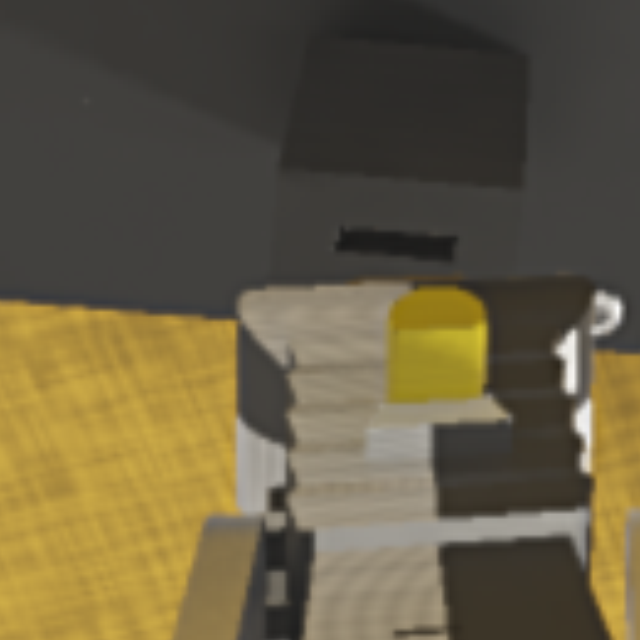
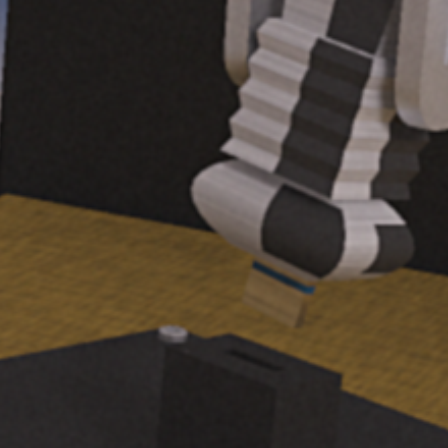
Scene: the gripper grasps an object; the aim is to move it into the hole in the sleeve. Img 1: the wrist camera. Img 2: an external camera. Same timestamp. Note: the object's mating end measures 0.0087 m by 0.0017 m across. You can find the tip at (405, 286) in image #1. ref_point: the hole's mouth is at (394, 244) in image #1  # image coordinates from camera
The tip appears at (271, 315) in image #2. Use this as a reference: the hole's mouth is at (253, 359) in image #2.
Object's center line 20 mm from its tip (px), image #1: (422, 456)
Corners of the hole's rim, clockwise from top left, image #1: (336, 228), (455, 238), (452, 261), (334, 251)
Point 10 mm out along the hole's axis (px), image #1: (382, 334)
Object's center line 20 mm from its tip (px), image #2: (317, 166)
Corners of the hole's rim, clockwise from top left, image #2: (220, 350), (232, 348), (286, 368), (274, 371)
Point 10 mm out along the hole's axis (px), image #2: (260, 284)
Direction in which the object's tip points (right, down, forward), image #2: [-0.23, 0.94, 0.25]
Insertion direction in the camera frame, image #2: [-0.04, 0.97, 0.24]
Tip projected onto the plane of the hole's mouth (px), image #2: (266, 361)
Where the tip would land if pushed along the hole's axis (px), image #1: (411, 234)
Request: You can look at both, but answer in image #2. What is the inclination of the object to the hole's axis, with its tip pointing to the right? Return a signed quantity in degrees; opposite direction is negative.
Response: -11
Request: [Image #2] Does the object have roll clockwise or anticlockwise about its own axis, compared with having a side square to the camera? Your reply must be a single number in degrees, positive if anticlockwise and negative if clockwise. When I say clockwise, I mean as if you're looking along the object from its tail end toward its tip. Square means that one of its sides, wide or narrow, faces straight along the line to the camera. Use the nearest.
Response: -34
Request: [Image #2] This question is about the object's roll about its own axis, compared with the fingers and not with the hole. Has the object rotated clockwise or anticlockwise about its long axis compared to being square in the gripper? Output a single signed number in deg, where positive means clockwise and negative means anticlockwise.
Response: 2
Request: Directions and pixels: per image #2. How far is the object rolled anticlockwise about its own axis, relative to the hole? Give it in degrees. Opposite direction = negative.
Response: 4
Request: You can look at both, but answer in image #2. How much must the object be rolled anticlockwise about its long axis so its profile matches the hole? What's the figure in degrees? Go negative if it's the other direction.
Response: -4
